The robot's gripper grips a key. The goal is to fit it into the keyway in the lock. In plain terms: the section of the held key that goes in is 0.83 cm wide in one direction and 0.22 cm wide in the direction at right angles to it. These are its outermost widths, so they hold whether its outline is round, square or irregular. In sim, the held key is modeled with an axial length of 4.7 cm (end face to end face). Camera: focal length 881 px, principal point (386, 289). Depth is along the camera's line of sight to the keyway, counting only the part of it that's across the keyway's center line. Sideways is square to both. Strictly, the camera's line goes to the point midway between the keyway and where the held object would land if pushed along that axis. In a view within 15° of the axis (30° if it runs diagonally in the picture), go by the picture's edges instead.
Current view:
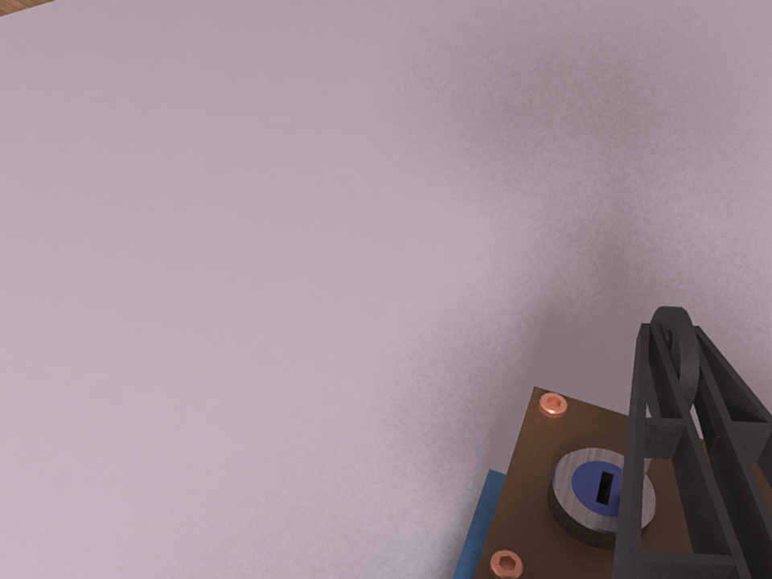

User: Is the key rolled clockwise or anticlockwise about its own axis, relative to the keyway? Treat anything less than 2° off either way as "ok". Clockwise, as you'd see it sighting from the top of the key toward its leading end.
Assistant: Anticlockwise
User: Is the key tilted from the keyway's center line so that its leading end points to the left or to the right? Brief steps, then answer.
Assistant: Leading end at (625, 489)
30 mm back along its center line: (659, 391)
If it were straight, that would be at (667, 393)
The difference has a component of 7.5 px to the left
At about 5.63 px/mm, that's 7.5 / 5.63 = 1.3 mm
Its top leans asin(1.3 / 30) = 2° that way, so its leading end points to the right
Final answer: Right
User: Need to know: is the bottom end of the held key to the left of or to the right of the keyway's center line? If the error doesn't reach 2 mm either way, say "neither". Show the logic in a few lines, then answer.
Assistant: Leading end at (625, 489), keyway at (604, 488)
Gap along the axis ≈ 1.9 mm
Pushed straight in, it lands at (622, 494)
Its miss has a component of 18.8 px to the right
Scale that way ≈ 4.98 px/mm
Offset = 18.8 / 4.98 = 3.8 mm
Final answer: Right
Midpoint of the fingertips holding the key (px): (667, 332)
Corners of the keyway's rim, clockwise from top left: (602, 471), (613, 474), (607, 505), (595, 501)
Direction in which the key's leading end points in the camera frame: [-0.04, 0.76, 0.65]
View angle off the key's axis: 40°
